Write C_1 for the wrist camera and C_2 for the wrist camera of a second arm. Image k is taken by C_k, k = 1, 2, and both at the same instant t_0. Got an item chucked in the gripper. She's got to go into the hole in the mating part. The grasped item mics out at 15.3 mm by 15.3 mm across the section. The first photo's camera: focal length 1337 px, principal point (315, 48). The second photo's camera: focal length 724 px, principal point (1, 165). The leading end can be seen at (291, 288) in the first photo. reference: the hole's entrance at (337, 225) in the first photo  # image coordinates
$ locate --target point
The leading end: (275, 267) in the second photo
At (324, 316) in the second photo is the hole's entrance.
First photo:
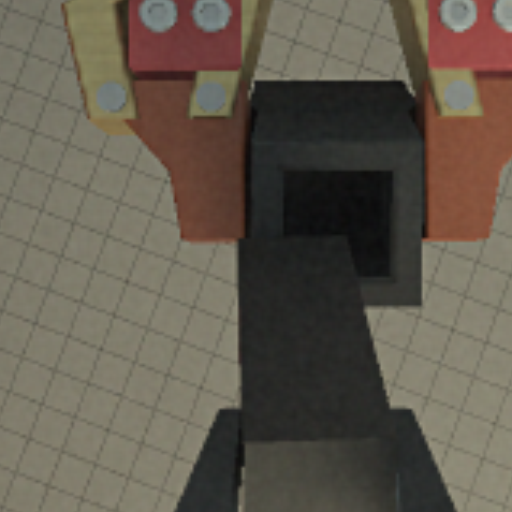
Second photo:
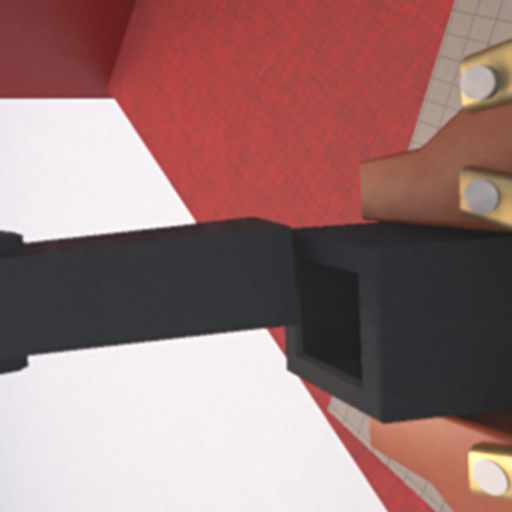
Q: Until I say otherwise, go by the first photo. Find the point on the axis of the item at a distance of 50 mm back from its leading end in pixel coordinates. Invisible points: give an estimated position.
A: (317, 480)
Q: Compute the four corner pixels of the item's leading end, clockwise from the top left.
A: (236, 238), (346, 235), (345, 336), (238, 340)
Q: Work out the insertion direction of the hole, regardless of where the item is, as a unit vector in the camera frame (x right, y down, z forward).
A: [-0.01, -0.10, 1.00]
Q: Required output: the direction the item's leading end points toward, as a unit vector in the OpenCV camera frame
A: [-0.07, -0.23, 0.97]
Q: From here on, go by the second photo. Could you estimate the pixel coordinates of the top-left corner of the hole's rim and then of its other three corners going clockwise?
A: (294, 258), (355, 274), (359, 383), (298, 353)
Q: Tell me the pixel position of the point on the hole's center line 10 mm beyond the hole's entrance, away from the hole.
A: (263, 322)
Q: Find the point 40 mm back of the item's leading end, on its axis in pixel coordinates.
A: (32, 294)
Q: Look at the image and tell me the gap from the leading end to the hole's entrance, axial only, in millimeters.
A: 3.2 mm
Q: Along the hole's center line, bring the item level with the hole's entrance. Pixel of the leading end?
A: (293, 265)
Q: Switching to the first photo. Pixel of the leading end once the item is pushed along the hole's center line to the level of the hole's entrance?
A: (292, 282)
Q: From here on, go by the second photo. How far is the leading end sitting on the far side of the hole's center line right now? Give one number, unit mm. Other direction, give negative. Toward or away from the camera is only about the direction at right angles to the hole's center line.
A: 6.5
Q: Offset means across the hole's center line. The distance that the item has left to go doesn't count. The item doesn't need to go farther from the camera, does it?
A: No, it doesn't.
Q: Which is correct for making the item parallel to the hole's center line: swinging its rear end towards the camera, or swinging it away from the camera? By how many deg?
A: Towards, 8.2°
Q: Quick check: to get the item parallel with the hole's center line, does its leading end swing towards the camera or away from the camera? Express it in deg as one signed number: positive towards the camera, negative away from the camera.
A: -8.2
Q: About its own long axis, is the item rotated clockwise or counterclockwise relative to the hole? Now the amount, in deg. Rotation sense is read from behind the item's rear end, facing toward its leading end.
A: Counterclockwise, 0.2°
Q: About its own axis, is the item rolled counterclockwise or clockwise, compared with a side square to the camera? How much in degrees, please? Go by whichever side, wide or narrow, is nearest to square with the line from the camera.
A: Clockwise, 12.0°
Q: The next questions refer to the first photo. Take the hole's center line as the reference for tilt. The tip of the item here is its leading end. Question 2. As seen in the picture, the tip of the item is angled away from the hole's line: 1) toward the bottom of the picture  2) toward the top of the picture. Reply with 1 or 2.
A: 2
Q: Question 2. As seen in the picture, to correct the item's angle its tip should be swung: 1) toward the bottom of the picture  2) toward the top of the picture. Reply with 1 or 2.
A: 1
